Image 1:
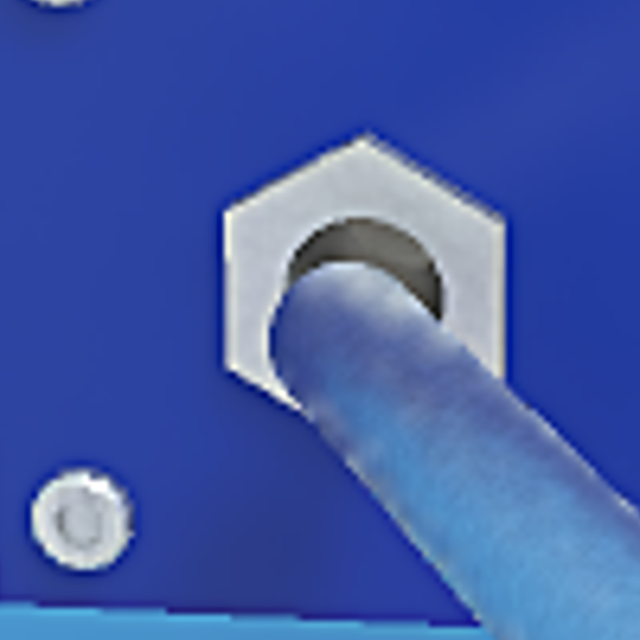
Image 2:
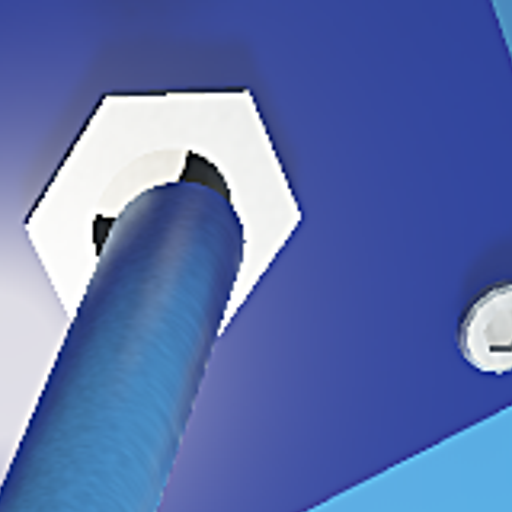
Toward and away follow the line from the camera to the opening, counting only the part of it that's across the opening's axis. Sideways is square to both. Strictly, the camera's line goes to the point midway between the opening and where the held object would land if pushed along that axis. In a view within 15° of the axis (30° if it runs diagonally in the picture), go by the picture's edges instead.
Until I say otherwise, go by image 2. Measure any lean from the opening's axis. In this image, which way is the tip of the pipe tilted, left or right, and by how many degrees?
Right, 21 degrees
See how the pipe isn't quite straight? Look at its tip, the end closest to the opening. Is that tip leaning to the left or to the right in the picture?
Right
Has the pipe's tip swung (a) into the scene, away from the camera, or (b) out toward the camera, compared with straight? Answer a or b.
b
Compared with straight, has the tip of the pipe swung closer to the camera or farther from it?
closer
